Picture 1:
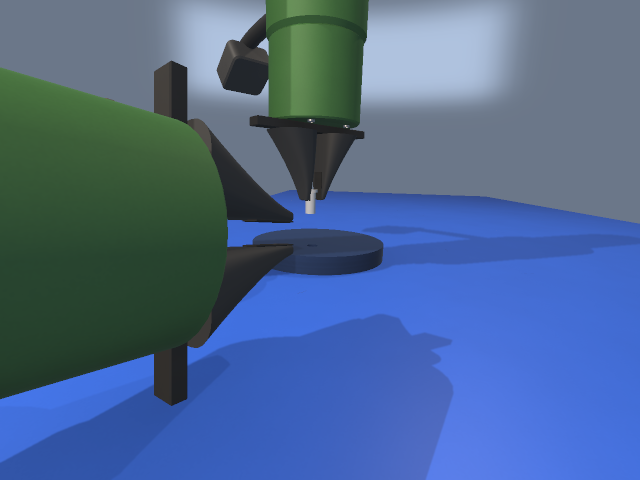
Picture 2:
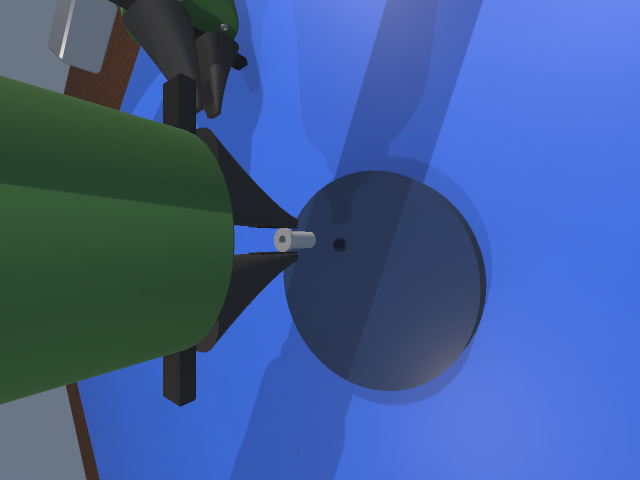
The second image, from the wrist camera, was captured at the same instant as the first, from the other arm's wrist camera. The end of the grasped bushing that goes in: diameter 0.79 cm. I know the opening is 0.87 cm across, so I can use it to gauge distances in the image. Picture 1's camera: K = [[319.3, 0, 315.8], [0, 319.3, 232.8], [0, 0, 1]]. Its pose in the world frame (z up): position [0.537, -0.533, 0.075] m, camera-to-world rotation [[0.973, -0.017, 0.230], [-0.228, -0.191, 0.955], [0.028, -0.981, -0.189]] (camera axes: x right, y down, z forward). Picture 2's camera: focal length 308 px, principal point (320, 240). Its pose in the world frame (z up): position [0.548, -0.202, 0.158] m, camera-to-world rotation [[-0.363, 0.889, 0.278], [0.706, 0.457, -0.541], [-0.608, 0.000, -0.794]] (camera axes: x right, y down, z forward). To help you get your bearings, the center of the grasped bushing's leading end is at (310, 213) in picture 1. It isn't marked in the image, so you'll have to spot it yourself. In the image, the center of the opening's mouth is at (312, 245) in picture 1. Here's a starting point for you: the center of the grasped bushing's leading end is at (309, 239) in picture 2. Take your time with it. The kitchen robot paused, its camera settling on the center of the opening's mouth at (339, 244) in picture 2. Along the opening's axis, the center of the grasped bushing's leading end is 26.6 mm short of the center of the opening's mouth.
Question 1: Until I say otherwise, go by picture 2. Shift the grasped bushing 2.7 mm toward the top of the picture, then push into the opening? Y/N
No. That move goes the wrong way. Shift the grasped bushing 2.7 mm toward the bottom of the picture. Then slide it straight in.
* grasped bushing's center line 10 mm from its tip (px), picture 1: (310, 200)
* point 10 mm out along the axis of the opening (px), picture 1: (312, 233)
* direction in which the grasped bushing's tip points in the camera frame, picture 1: [-0.03, 0.98, 0.19]
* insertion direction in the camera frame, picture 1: [-0.03, 0.98, 0.19]
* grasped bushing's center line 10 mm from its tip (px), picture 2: (295, 239)
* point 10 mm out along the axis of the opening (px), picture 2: (329, 245)
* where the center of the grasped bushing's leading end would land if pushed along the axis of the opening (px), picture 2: (339, 239)
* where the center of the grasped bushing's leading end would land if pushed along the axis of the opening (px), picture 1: (309, 245)
